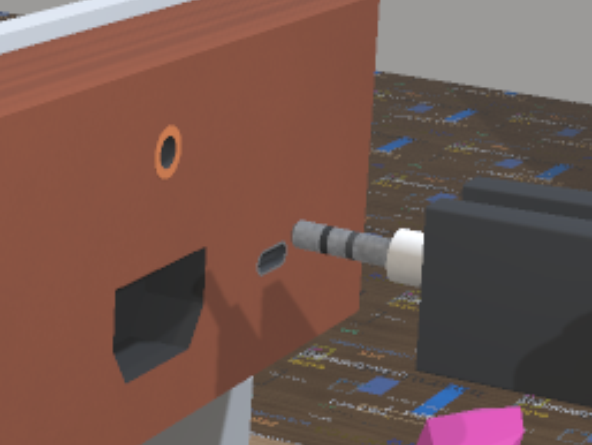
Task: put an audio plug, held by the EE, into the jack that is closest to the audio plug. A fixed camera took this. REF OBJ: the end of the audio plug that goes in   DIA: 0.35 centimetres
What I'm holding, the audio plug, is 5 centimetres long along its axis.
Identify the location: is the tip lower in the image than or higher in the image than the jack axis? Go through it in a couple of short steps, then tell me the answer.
Tip at (295, 233), jack at (168, 152)
Gap along the axis ≈ 18.4 mm
Pushed straight in, it lands at (165, 209)
Its miss has a component of 56.3 px down in the image
Scale that way ≈ 7.89 px/mm
Offset = 56.3 / 7.89 = 7.1 mm
=> lower
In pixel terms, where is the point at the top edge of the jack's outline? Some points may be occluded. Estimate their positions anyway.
(171, 135)
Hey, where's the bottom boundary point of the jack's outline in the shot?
(165, 169)
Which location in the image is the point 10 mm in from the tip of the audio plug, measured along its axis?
(368, 248)
